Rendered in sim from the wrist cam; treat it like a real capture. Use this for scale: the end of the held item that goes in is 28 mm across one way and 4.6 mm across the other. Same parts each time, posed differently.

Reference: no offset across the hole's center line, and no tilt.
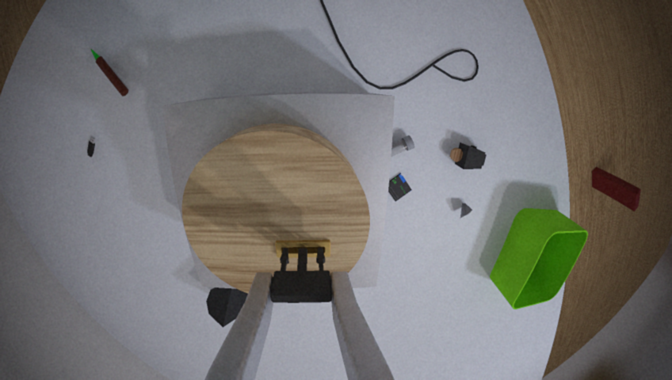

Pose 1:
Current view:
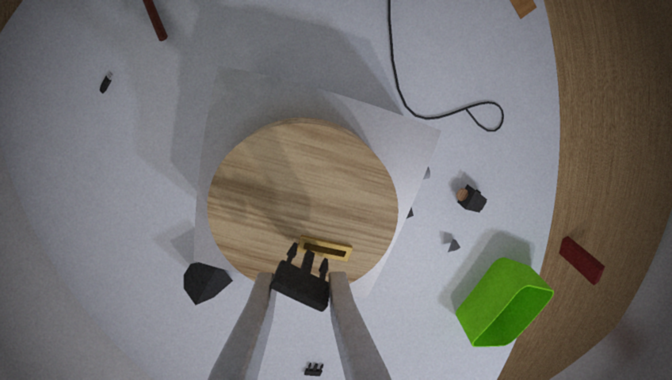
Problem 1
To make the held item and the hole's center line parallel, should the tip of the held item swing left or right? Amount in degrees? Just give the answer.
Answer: Left, 7.3°
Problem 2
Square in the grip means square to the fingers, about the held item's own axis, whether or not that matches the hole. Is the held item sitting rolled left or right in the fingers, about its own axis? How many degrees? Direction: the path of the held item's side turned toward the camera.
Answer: Right, 28.9°
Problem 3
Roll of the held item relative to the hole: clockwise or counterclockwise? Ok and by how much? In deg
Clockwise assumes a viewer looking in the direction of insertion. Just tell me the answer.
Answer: Clockwise, 12.4°
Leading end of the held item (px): [309, 253]
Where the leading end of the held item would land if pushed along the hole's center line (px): [309, 251]

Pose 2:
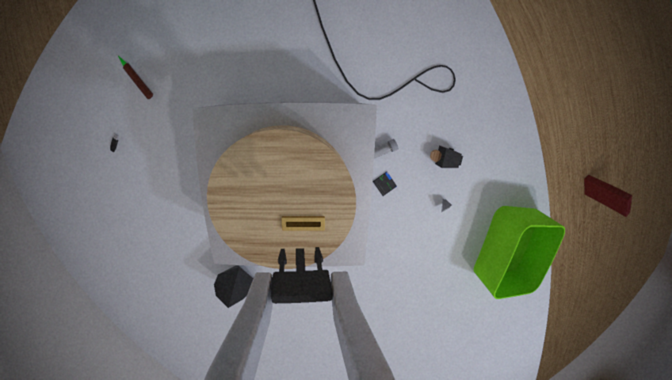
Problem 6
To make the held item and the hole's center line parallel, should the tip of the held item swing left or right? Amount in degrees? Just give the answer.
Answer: Right, 3.2°
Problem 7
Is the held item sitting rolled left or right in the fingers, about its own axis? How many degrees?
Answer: Right, 0.1°
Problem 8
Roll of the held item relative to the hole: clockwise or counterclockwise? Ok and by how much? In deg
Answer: Counterclockwise, 1.0°
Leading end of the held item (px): [300, 250]
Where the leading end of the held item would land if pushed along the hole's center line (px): [302, 218]

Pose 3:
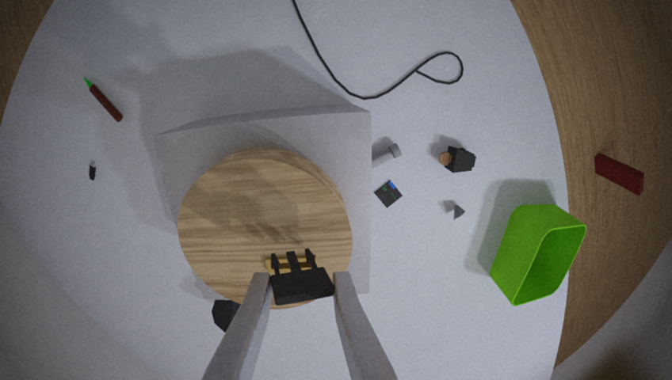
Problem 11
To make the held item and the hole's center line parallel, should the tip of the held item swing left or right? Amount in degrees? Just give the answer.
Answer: Right, 13.4°
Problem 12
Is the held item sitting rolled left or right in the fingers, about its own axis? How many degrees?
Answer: Left, 0.5°
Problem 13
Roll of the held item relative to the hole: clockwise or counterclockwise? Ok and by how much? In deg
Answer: Clockwise, 3.5°
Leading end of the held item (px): [290, 253]
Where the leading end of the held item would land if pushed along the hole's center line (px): [290, 249]

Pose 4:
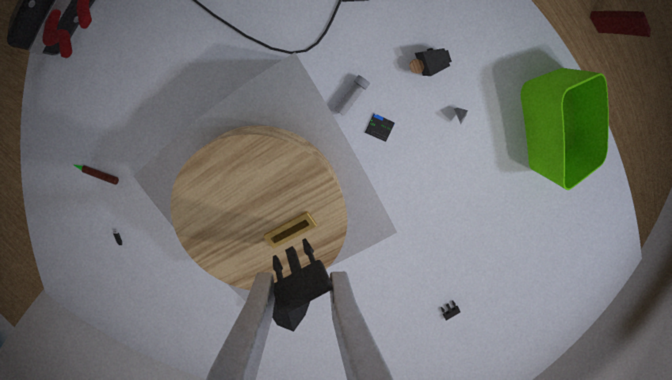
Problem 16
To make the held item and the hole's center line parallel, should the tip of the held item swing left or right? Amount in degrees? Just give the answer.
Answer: Right, 12.3°
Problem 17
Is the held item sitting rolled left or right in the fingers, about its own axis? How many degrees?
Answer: Left, 25.9°
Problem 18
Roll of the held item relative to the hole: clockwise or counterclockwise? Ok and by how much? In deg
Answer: Clockwise, 4.2°
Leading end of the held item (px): [290, 249]
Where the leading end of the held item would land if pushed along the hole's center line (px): [291, 240]

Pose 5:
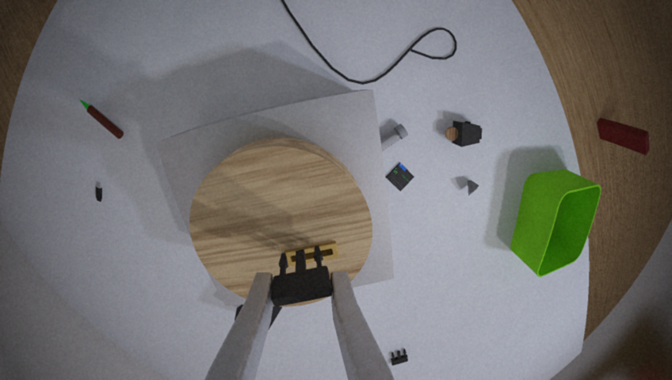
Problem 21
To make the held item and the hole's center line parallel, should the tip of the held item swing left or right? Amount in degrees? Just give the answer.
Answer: Right, 1.6°
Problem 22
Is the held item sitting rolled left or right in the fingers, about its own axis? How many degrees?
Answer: Left, 11.8°
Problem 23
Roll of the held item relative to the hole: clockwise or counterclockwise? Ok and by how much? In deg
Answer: Counterclockwise, 1.0°
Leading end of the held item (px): [300, 252]
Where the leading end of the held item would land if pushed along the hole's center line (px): [300, 250]

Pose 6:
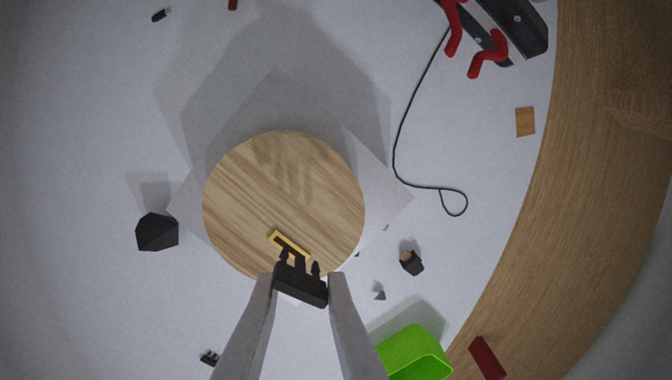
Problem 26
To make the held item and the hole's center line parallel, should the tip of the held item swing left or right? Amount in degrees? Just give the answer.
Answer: Right, 0.9°
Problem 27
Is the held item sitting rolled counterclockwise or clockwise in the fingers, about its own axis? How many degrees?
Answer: Clockwise, 31.3°
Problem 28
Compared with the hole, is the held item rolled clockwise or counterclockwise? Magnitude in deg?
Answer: Counterclockwise, 11.8°
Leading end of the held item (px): [299, 256]
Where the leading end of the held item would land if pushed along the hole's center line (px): [300, 236]

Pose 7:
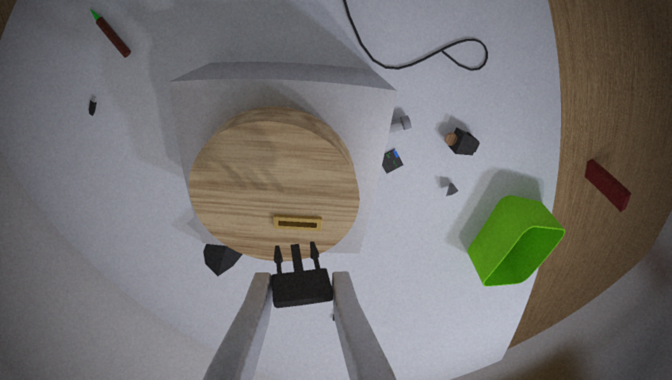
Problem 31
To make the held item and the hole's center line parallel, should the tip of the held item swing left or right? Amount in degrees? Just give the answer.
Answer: Right, 8.8°
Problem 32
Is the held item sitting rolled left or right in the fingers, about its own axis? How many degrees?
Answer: Left, 0.4°
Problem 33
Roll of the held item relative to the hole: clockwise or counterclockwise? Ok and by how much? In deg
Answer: Counterclockwise, 4.7°
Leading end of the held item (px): [294, 246]
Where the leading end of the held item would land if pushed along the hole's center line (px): [297, 217]
